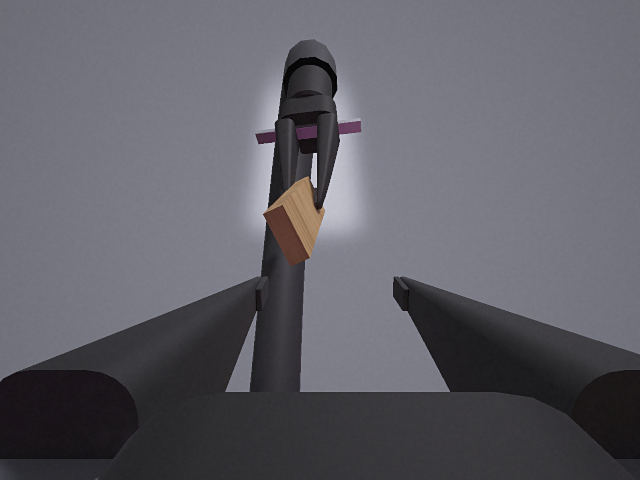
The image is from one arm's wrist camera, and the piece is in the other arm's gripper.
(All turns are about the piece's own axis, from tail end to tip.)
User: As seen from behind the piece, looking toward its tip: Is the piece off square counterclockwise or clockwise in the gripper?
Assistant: clockwise
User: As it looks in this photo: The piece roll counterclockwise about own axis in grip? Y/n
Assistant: yes
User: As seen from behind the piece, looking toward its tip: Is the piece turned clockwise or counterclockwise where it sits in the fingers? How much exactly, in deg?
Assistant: clockwise, 19°
